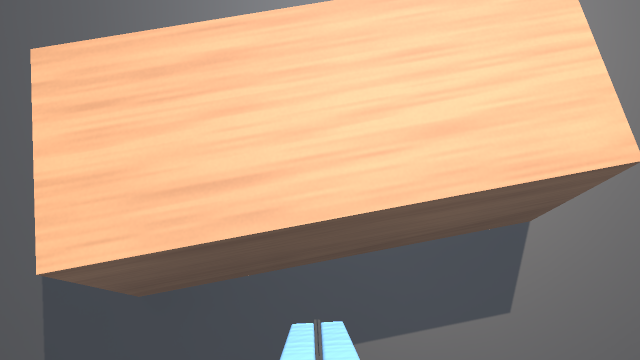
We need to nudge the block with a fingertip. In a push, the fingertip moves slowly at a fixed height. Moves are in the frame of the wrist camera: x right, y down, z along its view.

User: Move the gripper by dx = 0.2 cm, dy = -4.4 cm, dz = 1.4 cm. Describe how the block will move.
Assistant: It slides along with almost no turn.
